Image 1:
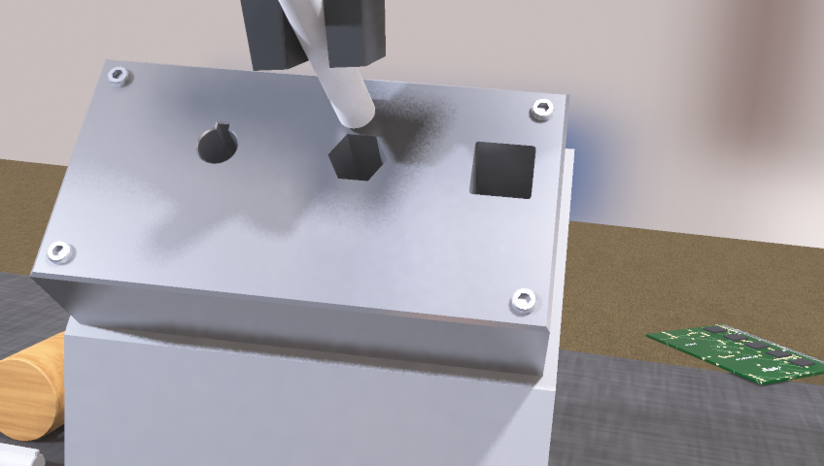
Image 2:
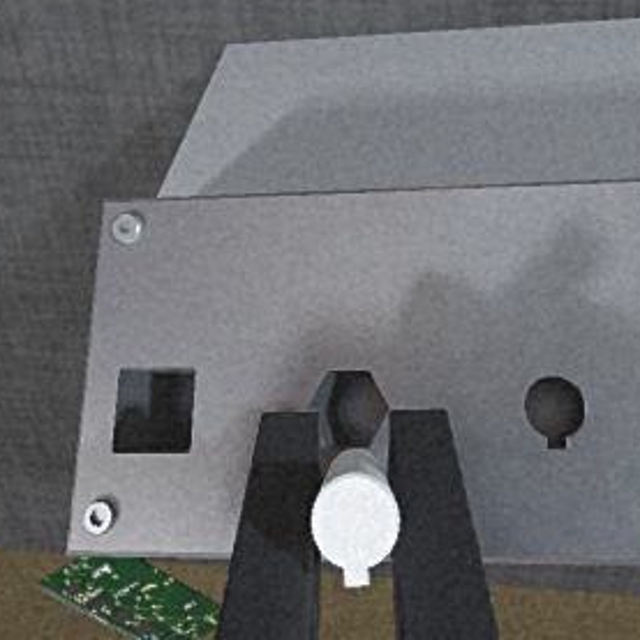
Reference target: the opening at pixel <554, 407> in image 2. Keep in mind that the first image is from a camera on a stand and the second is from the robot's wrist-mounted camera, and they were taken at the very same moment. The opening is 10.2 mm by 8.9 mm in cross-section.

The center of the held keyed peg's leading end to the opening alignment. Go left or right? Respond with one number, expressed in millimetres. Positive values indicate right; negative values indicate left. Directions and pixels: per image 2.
30
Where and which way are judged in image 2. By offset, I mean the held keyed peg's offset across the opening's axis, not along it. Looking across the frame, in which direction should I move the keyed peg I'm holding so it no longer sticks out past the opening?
To the right.
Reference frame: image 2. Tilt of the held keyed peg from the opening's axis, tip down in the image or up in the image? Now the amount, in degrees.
1° up
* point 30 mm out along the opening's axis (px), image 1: [177, 61]
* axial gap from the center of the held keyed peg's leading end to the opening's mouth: 2 mm
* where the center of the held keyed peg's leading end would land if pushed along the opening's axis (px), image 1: [358, 118]
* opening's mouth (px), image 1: [217, 145]
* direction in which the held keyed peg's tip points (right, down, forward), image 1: [0.23, 0.47, 0.85]
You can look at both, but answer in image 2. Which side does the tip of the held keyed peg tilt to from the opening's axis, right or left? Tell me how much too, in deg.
9° left
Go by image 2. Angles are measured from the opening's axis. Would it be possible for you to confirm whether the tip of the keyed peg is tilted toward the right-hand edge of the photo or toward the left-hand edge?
It is tilted toward the left-hand edge.
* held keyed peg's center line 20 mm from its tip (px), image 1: [329, 55]
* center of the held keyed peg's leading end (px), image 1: [357, 113]
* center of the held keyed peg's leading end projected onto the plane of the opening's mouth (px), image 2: [357, 477]
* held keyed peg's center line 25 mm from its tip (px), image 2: [355, 494]
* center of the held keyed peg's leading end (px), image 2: [355, 478]
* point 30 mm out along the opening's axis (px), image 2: [568, 403]
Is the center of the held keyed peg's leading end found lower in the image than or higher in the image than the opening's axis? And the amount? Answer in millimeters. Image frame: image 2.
10 mm lower
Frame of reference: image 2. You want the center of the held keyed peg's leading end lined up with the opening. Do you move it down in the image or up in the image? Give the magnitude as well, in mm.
10 mm up
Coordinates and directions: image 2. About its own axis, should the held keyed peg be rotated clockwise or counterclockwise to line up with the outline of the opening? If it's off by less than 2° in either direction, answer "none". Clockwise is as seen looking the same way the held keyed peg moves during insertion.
none
